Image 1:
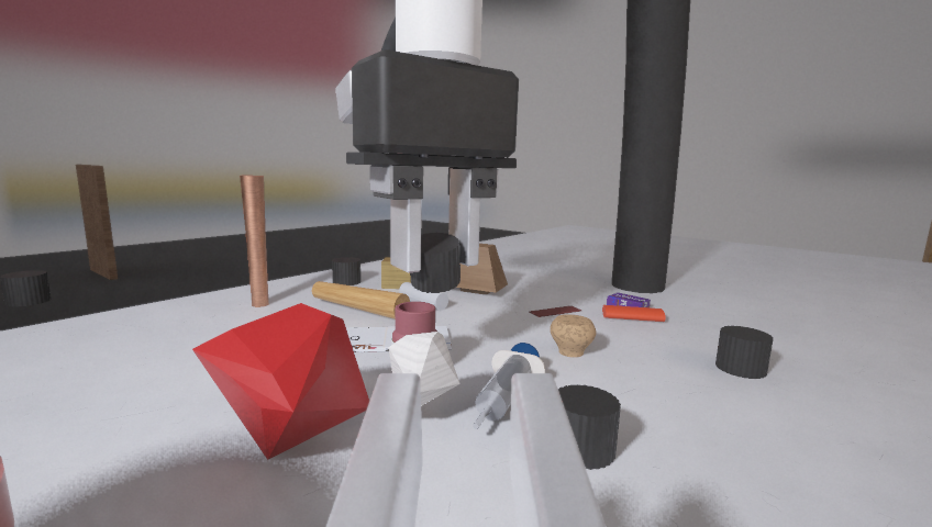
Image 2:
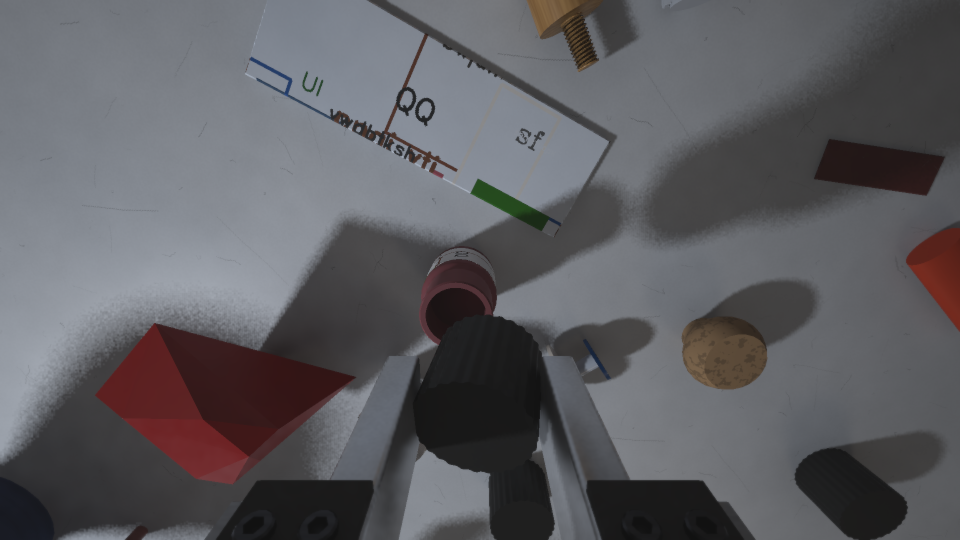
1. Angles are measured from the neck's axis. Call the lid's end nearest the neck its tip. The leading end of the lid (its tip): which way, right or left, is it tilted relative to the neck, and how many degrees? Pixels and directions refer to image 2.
Right, 10°
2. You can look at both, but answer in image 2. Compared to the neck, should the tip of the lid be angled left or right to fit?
Left.
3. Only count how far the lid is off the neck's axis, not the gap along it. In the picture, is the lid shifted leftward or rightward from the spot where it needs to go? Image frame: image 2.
It's shifted rightward.
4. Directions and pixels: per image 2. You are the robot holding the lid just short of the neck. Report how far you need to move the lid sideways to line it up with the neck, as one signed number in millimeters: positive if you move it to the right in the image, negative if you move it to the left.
-10.9 mm
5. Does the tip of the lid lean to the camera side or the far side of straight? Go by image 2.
It leans to the camera side, by 12°.
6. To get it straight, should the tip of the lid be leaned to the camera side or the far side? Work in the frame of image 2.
Lean it 12° to the far side.
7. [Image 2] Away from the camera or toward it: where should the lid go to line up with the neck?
Toward it
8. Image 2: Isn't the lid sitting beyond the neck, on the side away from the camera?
Yes
